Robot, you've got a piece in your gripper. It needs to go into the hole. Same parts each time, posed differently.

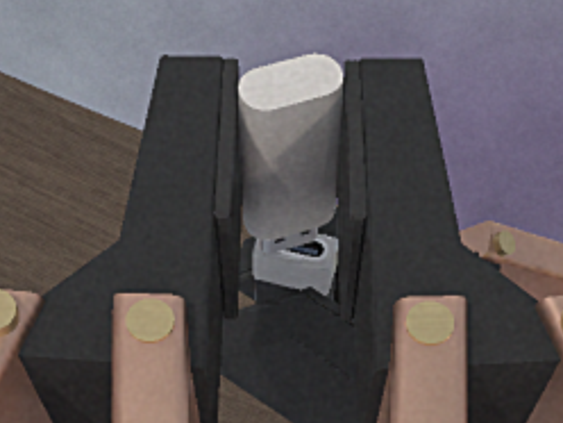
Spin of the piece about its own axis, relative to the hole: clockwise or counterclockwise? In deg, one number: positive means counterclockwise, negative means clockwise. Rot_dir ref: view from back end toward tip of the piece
+35
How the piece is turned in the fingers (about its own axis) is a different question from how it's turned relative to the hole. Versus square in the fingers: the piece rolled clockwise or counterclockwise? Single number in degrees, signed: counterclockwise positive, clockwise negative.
+20
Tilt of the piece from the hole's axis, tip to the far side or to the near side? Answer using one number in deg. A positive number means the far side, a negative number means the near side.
0
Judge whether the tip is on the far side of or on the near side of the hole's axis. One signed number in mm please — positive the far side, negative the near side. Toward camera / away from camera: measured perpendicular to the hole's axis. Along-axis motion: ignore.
-3.6
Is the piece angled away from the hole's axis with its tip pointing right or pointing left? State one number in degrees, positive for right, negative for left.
0
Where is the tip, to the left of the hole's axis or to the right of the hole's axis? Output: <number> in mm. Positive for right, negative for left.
-1.0
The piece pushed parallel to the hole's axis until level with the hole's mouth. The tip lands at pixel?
(288, 266)

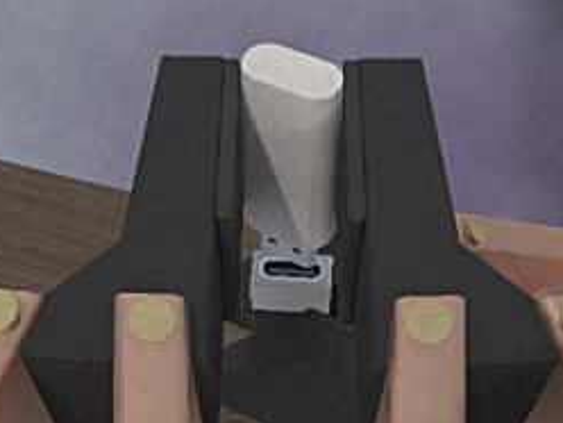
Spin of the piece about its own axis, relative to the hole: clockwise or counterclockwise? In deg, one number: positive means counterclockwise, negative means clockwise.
-23
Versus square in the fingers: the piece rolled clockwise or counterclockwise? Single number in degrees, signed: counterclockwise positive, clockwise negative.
-27
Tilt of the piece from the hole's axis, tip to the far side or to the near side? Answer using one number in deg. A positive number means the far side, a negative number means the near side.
-5
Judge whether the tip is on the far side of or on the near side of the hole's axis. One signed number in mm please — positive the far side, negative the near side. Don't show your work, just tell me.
-3.1
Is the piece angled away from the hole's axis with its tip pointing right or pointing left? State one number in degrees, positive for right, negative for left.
0
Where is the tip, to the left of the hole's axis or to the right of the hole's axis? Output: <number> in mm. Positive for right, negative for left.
-0.5
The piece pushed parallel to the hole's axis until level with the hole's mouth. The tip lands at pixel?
(288, 287)
